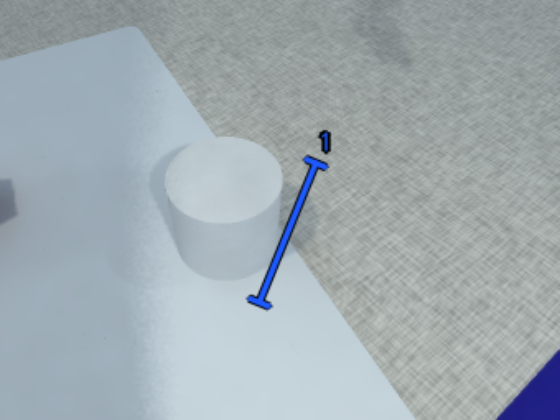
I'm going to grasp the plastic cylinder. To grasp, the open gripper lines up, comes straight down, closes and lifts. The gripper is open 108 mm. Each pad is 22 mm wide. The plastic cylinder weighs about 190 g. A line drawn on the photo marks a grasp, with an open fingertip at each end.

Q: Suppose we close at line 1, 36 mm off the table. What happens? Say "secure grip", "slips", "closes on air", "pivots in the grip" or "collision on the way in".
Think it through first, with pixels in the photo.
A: Open fingertips: (259, 302) and (315, 163)
Way in: clear.
The fingers overlap it by 23 mm from their tips.
They meet a corner or a slope.
That's too steep for friction to hold.
Answer: slips
